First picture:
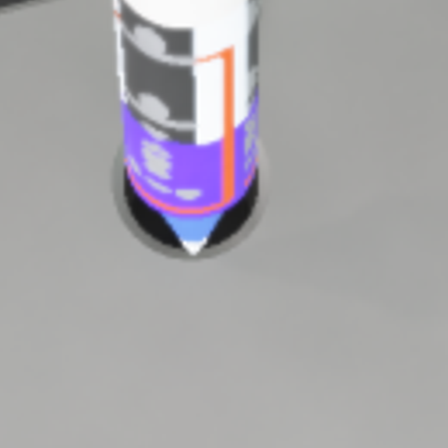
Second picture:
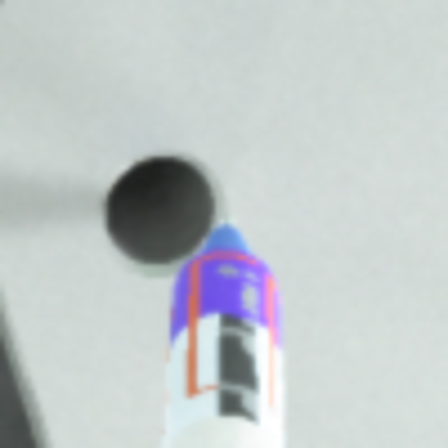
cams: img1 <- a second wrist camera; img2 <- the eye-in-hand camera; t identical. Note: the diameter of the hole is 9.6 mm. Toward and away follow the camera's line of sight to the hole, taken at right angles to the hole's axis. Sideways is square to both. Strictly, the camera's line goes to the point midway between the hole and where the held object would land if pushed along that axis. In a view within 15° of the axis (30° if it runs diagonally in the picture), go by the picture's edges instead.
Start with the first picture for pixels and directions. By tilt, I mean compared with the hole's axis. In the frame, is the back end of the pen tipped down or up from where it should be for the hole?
up

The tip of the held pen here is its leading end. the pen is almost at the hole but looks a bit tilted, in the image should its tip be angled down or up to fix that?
its tip should be angled up.

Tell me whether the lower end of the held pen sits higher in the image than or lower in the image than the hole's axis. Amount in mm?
Lower, 5.0 mm
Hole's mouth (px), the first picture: [191, 180]
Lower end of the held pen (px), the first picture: [193, 246]
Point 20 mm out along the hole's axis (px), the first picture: [193, 132]
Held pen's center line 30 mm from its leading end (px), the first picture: [188, 66]
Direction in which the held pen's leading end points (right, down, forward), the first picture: [0.03, 0.24, 0.97]
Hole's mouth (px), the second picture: [161, 214]
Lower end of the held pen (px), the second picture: [226, 219]
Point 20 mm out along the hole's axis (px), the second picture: [216, 309]
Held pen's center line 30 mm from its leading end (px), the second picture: [224, 378]
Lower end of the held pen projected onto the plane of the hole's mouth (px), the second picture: [219, 208]
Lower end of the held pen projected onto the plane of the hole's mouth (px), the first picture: [193, 251]
